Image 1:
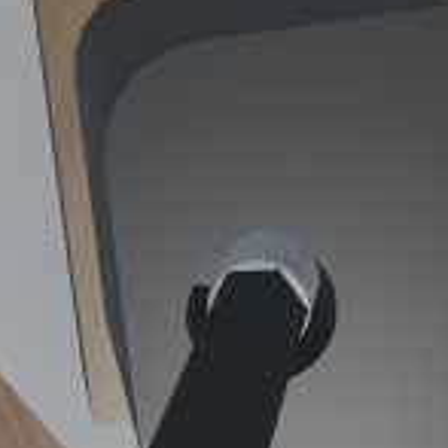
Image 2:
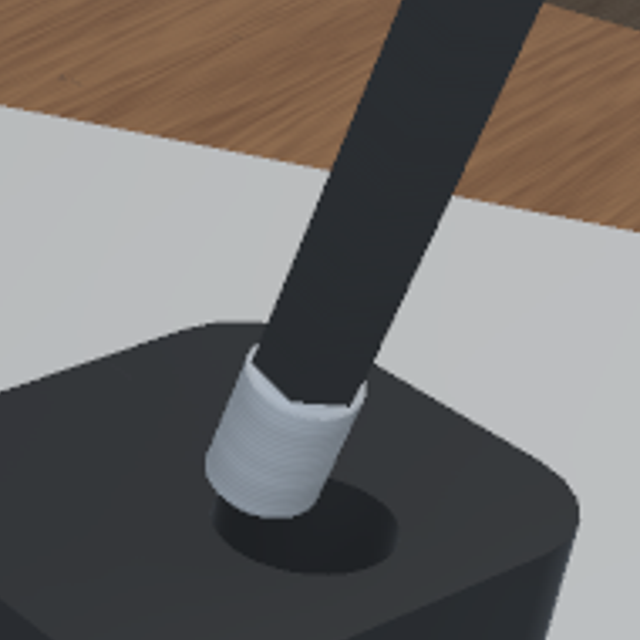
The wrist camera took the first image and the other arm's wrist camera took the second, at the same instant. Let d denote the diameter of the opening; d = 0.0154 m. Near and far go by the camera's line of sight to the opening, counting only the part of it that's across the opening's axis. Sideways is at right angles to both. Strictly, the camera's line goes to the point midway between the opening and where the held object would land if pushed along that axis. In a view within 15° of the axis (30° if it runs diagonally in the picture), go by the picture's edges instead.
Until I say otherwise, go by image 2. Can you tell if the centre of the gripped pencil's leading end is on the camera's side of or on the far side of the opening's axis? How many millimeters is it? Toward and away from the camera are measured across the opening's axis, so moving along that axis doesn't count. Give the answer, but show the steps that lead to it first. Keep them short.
Image 2: leading end at (258, 483), opening at (304, 522)
Image 1: leading end at (271, 273), opening at (262, 314)
Let g be the gap along the axis, d the offset away from image 2's camera, and s the offset to the right in image 2
s ≈ -4.2 mm
In image 2 it looks 2.5 mm out along the axis: 0.85 g + 0.53 d + 0.01 s = 2.5
In image 1 it looks -3.1 mm out along the axis: 0.33 g + 0.88 d + 0.33 s = -3.1
Solving: g = 5.5 mm, d = -4.0 mm
=> Camera's side, 4.0 mm
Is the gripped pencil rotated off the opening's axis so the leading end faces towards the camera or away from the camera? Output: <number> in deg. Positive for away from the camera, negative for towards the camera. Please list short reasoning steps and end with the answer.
If it were straight, the gripped pencil would be seen about 59° from end-on
It's seen about 49° from end-on
Its tail end leans 59 - 49 = 10° towards the camera, so its leading end points away from the camera
=> 10
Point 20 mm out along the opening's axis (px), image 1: (295, 378)
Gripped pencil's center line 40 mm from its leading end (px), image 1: (219, 418)
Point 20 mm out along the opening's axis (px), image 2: (348, 304)
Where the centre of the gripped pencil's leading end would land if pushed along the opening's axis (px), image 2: (248, 539)
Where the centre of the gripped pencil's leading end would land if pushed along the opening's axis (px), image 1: (262, 259)
